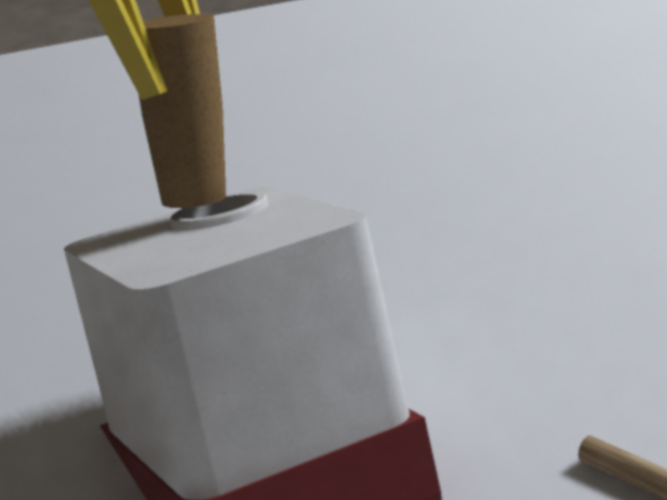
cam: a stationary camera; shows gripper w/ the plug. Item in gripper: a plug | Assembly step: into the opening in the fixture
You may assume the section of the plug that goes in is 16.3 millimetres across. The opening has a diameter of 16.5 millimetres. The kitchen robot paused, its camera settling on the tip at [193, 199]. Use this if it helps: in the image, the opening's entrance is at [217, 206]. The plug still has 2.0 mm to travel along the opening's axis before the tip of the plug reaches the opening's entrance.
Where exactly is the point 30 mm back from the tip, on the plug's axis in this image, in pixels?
[175, 54]
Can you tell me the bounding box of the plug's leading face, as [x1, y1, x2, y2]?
[161, 190, 226, 208]
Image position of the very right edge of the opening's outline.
[257, 196]
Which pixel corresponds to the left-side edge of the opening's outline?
[177, 216]
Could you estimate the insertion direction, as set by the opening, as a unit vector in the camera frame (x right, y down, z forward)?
[0.21, 0.96, 0.16]
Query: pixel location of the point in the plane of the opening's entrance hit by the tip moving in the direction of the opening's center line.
[196, 208]
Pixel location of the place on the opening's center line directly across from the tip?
[215, 196]
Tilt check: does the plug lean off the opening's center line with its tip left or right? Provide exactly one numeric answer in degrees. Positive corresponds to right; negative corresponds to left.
-6
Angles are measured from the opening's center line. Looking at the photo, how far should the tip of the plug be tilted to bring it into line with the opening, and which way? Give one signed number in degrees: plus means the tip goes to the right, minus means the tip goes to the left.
6°
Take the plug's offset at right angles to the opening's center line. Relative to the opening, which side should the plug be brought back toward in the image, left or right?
Right
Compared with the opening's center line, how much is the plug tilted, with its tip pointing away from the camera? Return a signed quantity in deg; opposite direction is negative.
+3
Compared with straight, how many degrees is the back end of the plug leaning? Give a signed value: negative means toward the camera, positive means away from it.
-3°
